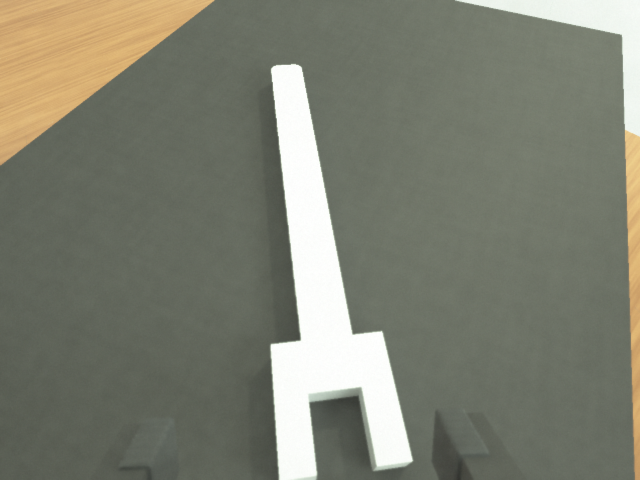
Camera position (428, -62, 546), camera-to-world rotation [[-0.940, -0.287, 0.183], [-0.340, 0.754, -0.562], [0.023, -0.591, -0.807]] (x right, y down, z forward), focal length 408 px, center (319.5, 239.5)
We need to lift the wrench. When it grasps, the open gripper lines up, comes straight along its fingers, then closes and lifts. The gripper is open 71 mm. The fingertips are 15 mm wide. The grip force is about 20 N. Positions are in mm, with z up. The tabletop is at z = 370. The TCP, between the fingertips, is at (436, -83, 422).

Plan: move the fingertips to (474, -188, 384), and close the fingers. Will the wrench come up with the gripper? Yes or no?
Yes
